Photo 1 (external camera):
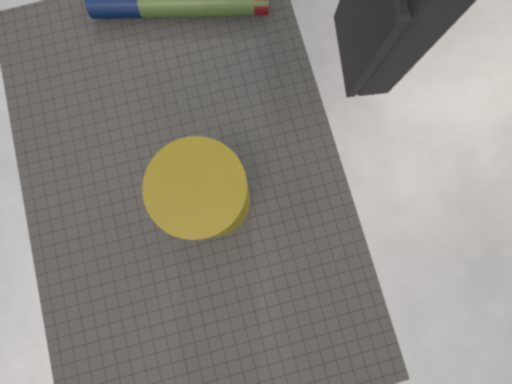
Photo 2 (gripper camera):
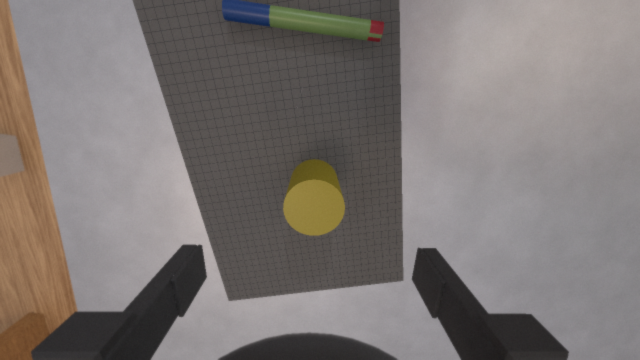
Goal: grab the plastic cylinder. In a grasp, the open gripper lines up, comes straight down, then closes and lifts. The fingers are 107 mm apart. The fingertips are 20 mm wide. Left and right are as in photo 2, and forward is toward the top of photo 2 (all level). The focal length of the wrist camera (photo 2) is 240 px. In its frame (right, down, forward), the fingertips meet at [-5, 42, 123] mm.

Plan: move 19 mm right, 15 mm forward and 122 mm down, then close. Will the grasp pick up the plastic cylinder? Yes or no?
No
